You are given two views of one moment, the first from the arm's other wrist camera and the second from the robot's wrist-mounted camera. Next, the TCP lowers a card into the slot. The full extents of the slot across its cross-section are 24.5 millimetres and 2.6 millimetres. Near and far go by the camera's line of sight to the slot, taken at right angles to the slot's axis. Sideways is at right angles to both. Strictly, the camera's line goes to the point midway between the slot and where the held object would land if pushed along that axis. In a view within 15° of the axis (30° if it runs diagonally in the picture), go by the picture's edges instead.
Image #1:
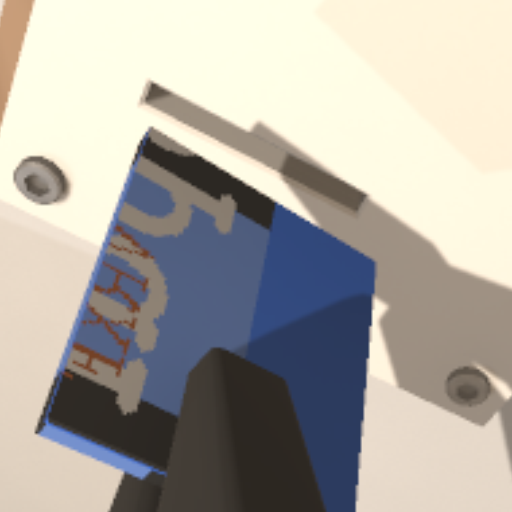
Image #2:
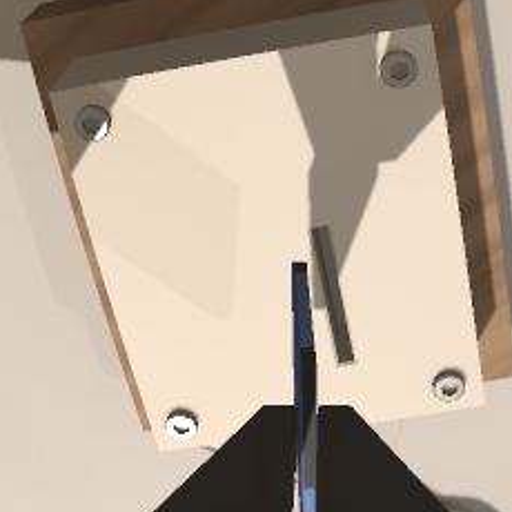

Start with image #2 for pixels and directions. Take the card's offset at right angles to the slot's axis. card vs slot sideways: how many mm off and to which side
4.8 mm, left
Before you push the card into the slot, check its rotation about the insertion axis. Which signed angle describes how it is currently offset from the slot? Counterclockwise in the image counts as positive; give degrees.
-10.2°
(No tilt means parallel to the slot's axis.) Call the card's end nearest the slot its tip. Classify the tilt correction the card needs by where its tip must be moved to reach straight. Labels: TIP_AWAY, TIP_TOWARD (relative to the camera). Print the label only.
TIP_TOWARD
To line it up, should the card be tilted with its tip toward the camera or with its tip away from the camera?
Tilt it 7.2° with its tip toward the camera.
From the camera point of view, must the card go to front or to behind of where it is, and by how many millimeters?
To behind, 1.3 mm
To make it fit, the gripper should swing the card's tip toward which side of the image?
Right
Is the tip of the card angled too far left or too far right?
Too far left
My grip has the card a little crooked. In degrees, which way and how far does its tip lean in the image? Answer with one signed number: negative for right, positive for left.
2.8°
